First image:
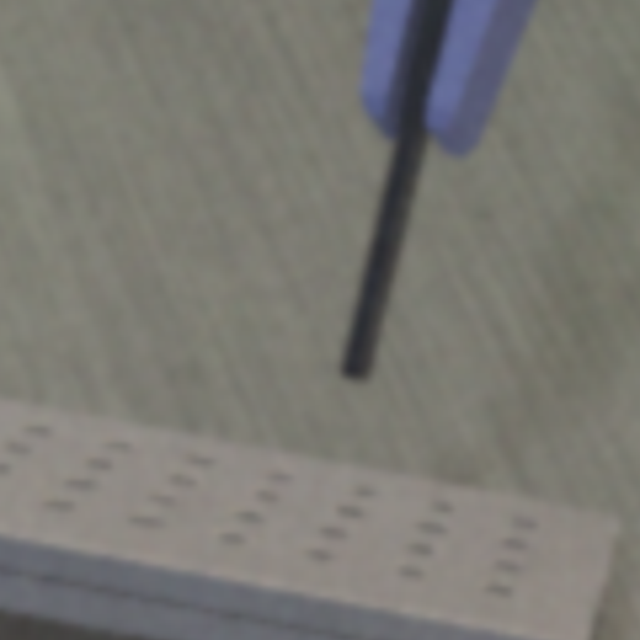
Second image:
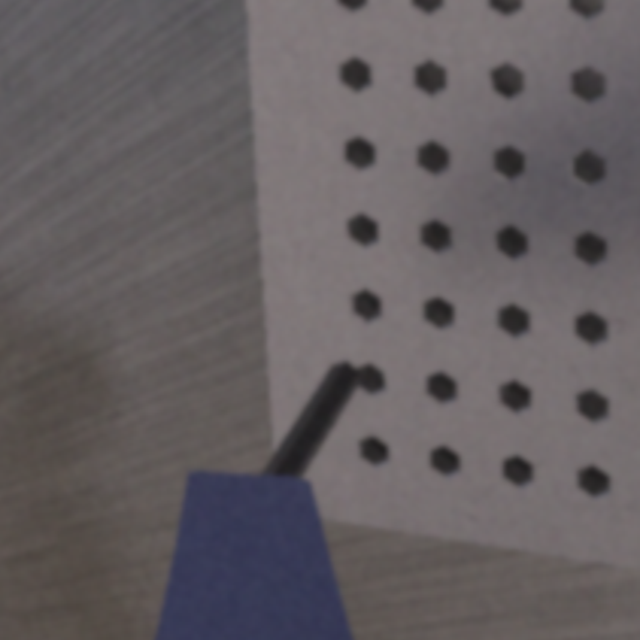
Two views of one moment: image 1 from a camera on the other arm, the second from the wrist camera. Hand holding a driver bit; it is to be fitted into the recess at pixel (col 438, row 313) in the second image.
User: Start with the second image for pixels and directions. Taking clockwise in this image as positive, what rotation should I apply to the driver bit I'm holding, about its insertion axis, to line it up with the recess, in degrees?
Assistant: -9°
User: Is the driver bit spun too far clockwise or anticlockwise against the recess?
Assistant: clockwise
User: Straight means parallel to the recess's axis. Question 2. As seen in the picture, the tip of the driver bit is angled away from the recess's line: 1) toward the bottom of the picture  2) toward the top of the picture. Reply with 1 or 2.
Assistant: 2
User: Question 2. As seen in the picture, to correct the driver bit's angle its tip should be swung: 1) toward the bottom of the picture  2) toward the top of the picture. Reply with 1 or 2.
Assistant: 1
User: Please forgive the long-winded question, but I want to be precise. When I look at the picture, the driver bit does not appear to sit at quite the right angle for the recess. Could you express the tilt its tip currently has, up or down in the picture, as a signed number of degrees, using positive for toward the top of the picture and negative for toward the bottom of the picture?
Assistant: +5°
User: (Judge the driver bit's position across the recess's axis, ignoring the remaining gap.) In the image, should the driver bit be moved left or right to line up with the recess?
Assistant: Right
